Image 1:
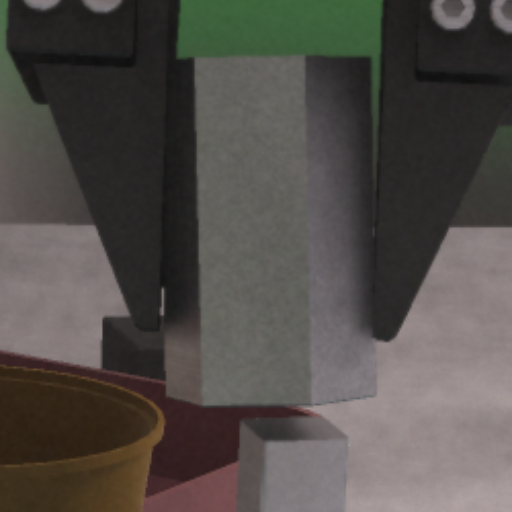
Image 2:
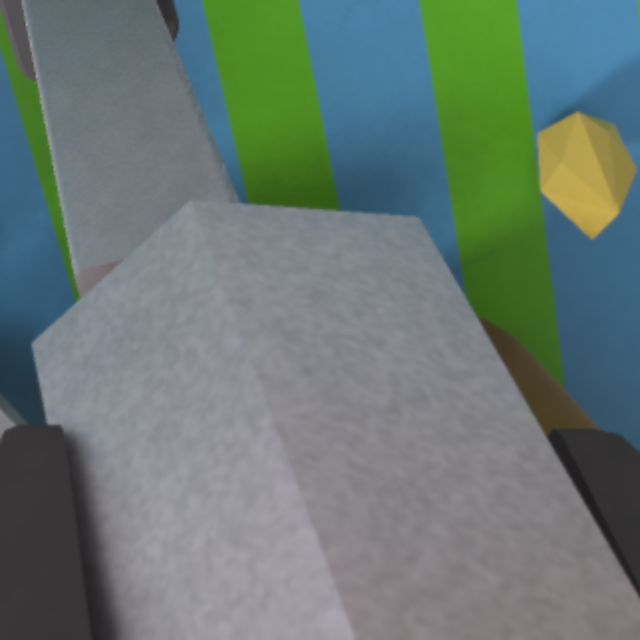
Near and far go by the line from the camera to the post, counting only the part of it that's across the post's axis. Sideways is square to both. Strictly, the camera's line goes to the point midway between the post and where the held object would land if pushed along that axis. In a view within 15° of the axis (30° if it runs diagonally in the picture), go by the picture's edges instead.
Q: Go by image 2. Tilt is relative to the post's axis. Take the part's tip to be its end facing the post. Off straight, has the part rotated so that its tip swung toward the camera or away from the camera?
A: Toward the camera
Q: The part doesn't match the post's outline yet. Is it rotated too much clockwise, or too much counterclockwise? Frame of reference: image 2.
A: It's rotated too much counterclockwise.
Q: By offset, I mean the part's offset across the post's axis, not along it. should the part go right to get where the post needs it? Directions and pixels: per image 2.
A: no
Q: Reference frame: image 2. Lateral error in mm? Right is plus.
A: 3.6 mm
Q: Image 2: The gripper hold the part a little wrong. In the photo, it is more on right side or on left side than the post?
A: Right side
